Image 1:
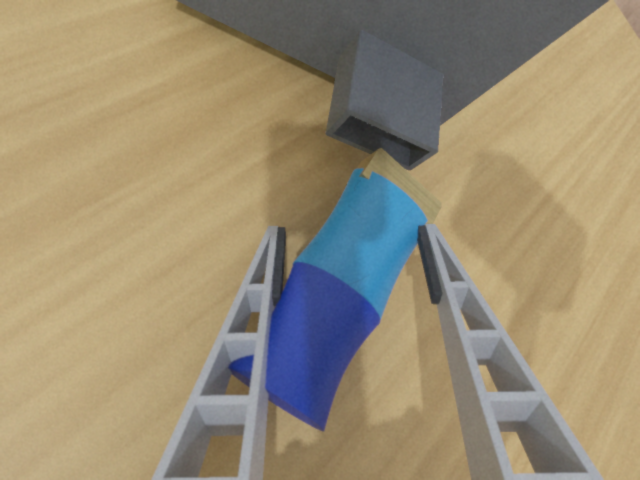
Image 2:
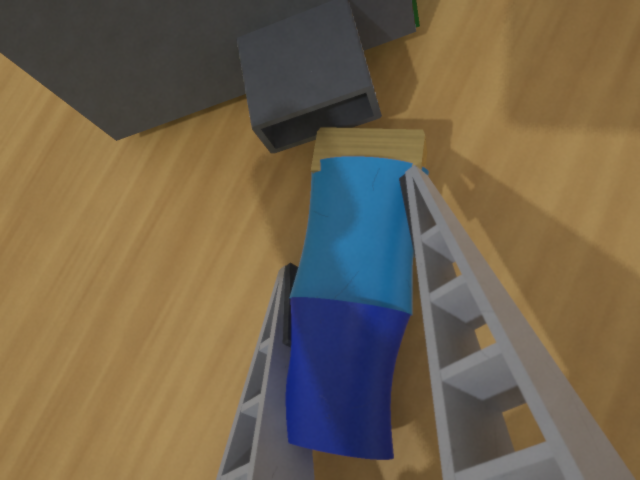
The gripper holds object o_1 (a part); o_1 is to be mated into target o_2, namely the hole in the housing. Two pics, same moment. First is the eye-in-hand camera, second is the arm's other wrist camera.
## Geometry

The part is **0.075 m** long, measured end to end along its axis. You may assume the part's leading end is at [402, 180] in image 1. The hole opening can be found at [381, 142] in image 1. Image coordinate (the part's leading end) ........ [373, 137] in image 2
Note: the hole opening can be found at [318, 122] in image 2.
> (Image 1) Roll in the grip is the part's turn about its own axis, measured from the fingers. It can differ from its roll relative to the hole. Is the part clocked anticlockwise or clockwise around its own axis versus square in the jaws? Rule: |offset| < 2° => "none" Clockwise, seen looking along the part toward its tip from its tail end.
clockwise

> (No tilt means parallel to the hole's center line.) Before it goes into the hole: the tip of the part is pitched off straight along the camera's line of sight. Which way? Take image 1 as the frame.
Away from the lens

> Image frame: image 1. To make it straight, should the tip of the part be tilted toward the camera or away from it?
The tip should be tilted 9° toward the camera.

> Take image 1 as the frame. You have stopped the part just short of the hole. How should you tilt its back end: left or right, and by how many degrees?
Right, 20°

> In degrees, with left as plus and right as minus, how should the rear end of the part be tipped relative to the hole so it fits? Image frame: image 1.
-20°

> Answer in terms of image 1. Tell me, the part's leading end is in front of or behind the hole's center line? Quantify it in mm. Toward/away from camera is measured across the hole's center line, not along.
behind, 11.0 mm

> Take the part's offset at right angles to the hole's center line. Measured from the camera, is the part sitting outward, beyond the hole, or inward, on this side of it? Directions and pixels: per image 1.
Outward

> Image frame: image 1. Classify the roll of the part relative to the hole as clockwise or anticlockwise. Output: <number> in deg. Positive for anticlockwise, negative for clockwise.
-1

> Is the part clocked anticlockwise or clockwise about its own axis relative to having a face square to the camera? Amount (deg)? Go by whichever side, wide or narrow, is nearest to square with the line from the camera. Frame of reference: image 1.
clockwise, 20°
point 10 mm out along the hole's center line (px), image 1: [378, 171]
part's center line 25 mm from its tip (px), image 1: [367, 241]
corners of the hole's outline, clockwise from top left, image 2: [260, 129], [366, 92], [374, 115], [275, 149]
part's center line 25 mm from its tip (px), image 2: [359, 230]
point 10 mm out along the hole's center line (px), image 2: [325, 155]
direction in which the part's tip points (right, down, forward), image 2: [0.16, -0.97, 0.21]
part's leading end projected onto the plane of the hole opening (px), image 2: [368, 118]
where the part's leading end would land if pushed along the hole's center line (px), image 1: [404, 165]

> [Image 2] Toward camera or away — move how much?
4.2 mm toward the camera.

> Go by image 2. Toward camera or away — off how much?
4.2 mm away from the camera.
